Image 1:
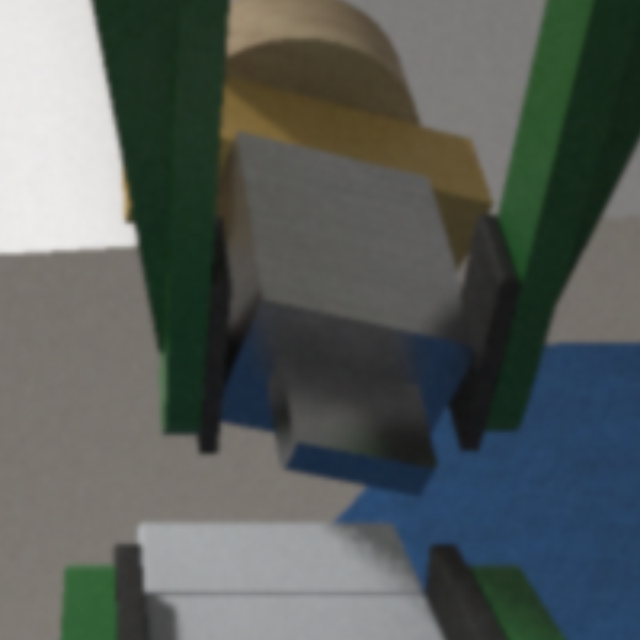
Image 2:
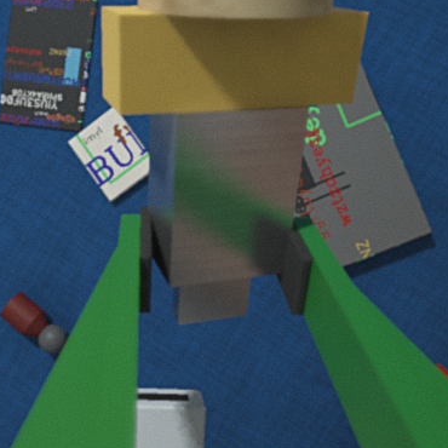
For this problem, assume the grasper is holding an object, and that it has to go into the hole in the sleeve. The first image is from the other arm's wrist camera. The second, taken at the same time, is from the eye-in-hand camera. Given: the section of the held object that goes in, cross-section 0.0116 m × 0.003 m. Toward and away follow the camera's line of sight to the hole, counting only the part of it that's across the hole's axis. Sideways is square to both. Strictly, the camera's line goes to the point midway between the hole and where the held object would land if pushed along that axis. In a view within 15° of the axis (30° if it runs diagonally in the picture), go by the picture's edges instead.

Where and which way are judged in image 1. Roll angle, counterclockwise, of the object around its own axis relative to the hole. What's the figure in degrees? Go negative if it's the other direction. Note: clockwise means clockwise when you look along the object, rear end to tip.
15
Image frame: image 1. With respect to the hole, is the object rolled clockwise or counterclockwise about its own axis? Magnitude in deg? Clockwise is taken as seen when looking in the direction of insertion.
Counterclockwise, 15°
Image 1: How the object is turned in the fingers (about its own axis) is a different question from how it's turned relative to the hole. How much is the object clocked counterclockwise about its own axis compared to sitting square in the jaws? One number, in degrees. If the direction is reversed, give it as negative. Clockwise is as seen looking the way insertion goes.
15
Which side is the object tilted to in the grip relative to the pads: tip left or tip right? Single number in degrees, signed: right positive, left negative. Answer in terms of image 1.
0
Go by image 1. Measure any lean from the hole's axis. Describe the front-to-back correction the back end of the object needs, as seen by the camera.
Leaning away from the camera
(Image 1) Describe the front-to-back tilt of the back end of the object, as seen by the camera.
Leaning toward the camera
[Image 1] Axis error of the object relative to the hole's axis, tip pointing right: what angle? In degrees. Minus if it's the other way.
-6
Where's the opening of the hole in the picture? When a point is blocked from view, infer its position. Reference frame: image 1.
[262, 577]
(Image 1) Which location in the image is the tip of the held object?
[360, 469]
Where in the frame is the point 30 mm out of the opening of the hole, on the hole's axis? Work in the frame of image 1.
[228, 430]
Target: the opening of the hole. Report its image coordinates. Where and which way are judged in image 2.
[152, 396]
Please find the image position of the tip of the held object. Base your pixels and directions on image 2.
[209, 315]
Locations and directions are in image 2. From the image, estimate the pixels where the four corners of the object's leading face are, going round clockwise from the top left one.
[174, 315], [237, 306], [244, 315], [179, 324]
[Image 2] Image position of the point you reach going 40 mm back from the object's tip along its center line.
[230, 57]
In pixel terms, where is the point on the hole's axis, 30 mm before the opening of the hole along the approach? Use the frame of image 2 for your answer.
[159, 217]
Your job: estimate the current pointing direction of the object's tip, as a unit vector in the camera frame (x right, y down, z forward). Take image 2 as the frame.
[-0.02, 0.89, 0.45]
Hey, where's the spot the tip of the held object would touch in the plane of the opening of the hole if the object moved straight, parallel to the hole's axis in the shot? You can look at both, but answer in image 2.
[205, 403]
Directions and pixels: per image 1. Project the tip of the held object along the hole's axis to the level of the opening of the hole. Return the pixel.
[394, 547]
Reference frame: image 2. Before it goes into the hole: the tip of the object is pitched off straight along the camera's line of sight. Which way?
Away from the lens
